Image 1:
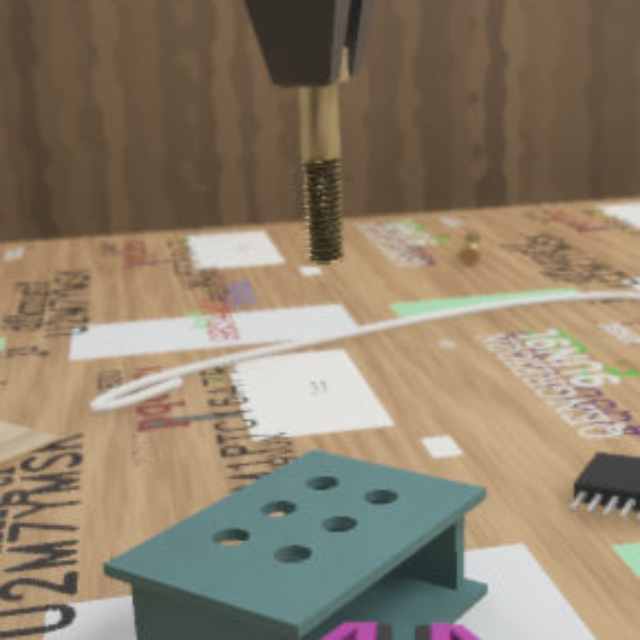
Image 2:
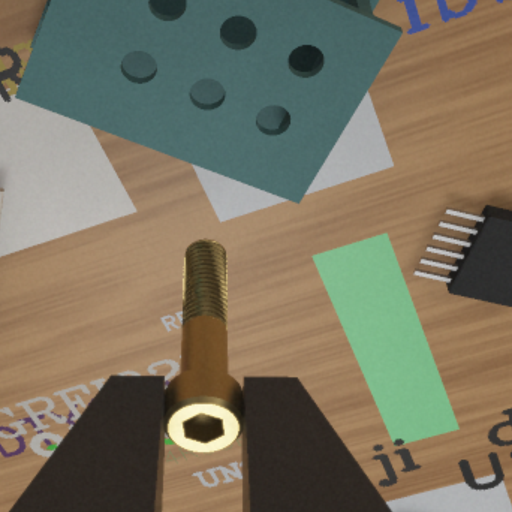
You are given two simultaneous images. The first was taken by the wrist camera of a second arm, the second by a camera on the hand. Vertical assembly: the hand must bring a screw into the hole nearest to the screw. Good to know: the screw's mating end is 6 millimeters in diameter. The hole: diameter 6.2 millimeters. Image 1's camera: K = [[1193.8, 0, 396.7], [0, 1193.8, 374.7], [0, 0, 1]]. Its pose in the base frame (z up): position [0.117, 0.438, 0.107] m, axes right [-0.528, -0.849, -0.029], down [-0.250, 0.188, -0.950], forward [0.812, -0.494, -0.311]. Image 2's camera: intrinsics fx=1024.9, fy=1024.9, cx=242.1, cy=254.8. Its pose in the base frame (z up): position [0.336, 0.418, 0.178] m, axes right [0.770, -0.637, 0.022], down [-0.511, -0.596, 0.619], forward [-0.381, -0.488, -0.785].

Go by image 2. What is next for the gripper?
It's lined up and straight, so slide it straight in.
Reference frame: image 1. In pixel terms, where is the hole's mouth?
(338, 524)
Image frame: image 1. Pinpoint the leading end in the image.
(326, 260)
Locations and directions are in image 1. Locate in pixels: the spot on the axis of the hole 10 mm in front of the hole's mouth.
(336, 468)
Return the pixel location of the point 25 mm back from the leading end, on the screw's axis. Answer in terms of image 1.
(318, 95)
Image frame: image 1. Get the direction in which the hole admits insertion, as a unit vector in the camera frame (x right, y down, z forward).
[0.03, 0.95, 0.31]
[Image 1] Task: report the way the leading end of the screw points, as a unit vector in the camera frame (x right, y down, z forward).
[0.03, 0.95, 0.31]
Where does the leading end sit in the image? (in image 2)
(205, 254)
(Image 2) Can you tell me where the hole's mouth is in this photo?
(207, 94)
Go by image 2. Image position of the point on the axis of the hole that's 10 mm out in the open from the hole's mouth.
(207, 124)
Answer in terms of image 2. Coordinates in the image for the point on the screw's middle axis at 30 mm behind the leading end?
(203, 413)
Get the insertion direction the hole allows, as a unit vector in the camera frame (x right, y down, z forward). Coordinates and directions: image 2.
[-0.02, -0.62, 0.79]
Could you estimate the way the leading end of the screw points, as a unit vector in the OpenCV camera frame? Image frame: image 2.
[-0.02, -0.62, 0.79]
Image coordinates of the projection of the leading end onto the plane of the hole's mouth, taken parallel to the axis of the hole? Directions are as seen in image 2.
(207, 94)
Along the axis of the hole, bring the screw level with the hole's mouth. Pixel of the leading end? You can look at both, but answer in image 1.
(339, 524)
